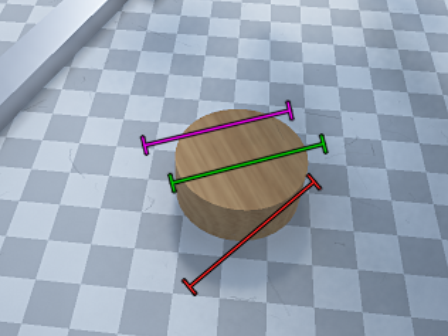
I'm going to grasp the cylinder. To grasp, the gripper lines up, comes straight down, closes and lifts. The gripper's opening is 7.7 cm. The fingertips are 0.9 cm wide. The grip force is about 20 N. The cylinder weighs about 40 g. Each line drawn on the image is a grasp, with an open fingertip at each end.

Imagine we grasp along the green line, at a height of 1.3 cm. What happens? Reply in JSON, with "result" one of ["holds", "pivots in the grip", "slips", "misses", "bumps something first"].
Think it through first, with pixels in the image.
Open fingertips: [172, 183] and [323, 143]
Way in: clear.
The fingers overlap it by 1.1 cm from their tips.
Width at the pads: 5.9 cm
Once gripped, the pads press on it head-on.
Weight: about 40 g
Center of mass: [239, 172], 0.3 cm horizontally from the middle of where it's gripped
The pads can hold that.
Answer: {"result": "holds"}
